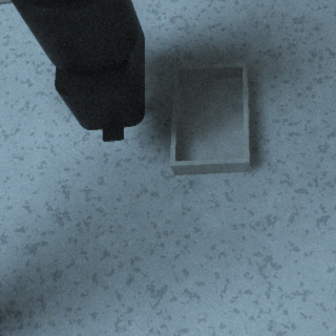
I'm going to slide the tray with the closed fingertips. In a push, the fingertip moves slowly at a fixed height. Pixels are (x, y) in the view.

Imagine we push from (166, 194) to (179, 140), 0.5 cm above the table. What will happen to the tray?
It slides, and turns clockwise by about 20° (seen from above).
